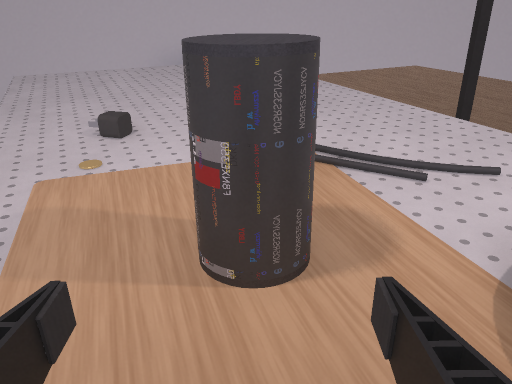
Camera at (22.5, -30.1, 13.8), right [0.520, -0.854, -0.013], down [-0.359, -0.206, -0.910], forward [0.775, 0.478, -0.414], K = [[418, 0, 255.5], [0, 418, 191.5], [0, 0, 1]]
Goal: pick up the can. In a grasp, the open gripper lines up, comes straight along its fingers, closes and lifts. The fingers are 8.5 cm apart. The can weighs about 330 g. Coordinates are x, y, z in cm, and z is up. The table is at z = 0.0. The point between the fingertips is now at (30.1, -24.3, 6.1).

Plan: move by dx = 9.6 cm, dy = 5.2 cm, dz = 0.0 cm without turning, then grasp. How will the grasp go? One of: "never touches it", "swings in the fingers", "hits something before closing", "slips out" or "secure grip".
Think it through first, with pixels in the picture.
Open fingertips: (167, 164) and (330, 162)
Their height above the table: 6.1 cm
Way in: clear.
The fingers overlap it by 2.4 cm from their tips.
Width at the pads: 6.2 cm
Once gripped, the pads press on it about 20° from head-on.
Weight: about 330 g
Center of mass: (252, 158)
The pads can hold that.
Answer: secure grip

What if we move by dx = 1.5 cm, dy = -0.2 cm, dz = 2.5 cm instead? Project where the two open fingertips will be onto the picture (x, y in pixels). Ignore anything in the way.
(103, 203) and (403, 199)

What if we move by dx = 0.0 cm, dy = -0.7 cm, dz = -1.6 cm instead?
(99, 356) and (391, 352)

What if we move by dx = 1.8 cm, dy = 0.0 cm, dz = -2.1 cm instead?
(130, 323) and (382, 319)

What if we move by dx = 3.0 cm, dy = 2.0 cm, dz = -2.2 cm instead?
(117, 287) and (338, 284)

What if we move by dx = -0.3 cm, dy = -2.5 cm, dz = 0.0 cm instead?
(127, 343) and (470, 338)

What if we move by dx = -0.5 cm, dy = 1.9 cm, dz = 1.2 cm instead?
(4, 256) and (304, 252)

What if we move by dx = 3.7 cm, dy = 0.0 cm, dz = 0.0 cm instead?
(163, 242) and (405, 239)
